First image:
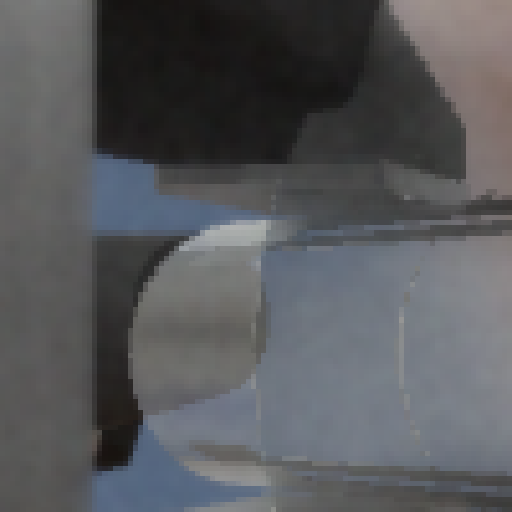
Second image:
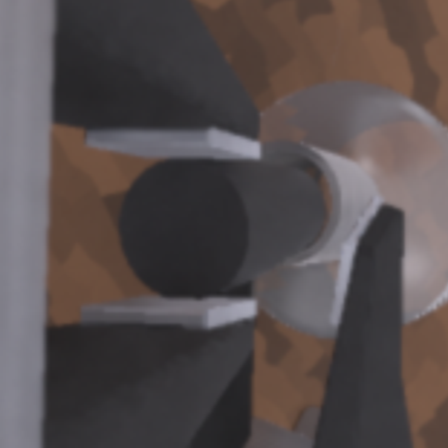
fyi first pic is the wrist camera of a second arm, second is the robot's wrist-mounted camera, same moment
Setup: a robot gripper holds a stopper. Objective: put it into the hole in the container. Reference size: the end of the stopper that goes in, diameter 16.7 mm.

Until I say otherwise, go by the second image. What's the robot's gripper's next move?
Tilt the stopper's rear end 6.4° up in the image and 6.0° closer to the camera, pivoting on its tip. Shift the stopper 0.9 mm up in the image and 2.9 mm farther from the camera. Then guide it straight in.
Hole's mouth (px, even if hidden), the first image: [250, 354]
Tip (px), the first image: [203, 315]
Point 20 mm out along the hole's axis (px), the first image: [126, 354]
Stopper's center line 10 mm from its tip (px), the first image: [128, 326]
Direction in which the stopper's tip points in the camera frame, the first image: [0.78, -0.08, -0.62]
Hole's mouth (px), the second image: [280, 203]
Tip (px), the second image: [285, 209]
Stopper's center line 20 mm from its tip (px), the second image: [227, 220]
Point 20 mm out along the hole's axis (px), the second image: [239, 198]
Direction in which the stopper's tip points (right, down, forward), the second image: [0.31, -0.07, 0.95]
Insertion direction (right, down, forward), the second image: [0.20, 0.04, 0.98]
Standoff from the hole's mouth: 6.9 mm
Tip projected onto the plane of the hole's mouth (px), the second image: [297, 210]
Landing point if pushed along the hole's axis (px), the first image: [249, 314]
